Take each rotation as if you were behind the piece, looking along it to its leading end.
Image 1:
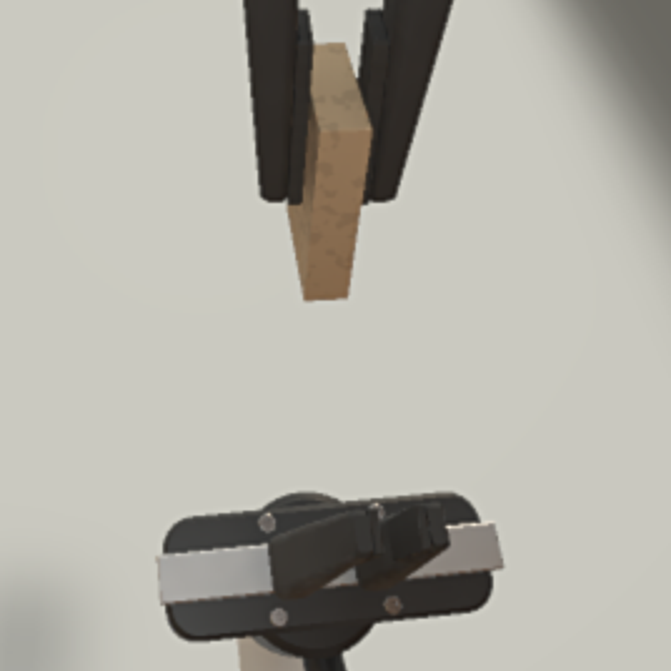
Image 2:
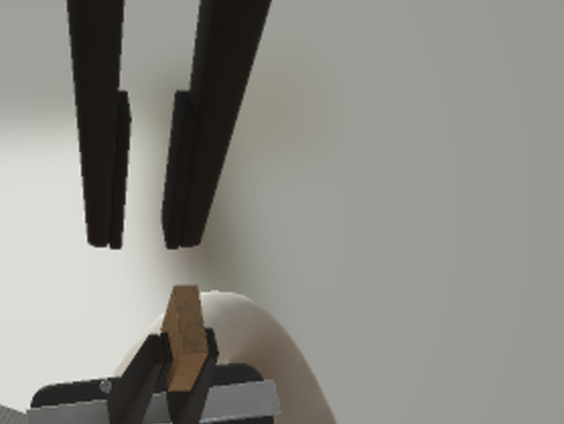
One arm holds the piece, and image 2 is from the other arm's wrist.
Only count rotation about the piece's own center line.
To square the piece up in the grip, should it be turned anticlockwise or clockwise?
clockwise
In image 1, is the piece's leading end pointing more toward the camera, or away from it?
away
